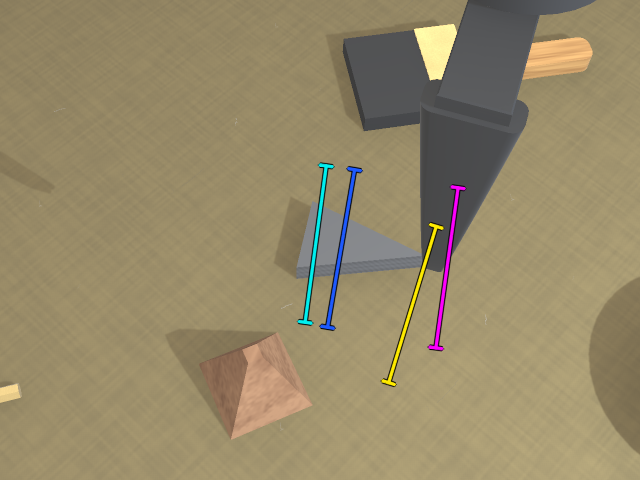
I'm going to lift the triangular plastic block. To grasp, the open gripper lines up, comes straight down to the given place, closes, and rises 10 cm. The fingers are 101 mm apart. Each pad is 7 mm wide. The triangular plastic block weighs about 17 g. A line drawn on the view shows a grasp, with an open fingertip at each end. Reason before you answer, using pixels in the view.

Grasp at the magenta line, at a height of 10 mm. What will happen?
Open fingertips: [435, 347] and [458, 187]
Way in: clear.
Between the pads: nothing. They close 9 mm to the side of it.
Answer: The fingers miss it, and close on air.
